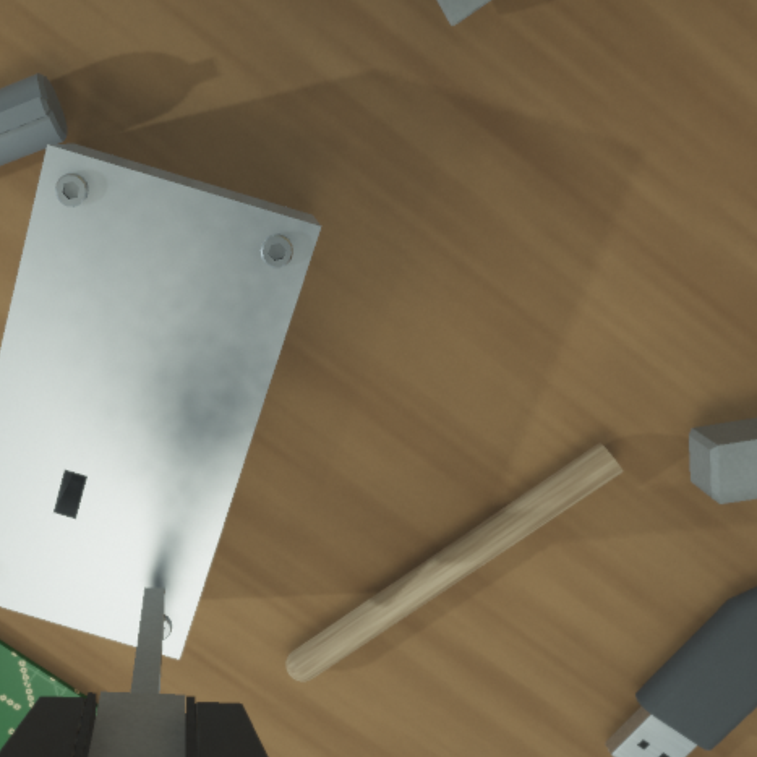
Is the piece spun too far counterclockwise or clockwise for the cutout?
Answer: Counterclockwise

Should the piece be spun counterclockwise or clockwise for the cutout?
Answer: Clockwise

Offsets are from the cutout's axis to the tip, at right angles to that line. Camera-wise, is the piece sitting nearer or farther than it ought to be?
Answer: farther

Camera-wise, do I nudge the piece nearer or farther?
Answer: nearer

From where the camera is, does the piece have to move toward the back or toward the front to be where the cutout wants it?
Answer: front

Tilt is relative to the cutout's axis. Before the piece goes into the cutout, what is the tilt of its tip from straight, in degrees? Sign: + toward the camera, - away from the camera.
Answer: -7°

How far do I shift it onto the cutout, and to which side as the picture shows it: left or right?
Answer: 21 mm to the left

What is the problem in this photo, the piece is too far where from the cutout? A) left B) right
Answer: B
